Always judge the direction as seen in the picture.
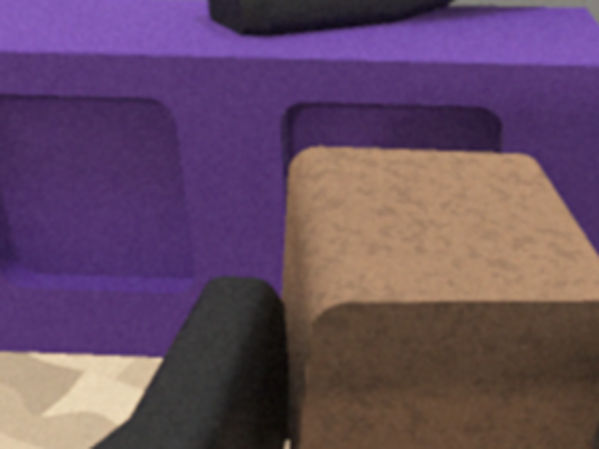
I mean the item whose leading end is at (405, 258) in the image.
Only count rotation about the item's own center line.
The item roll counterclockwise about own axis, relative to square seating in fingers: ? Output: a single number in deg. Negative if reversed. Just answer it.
-8
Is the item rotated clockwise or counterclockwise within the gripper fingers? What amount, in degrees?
8 degrees clockwise
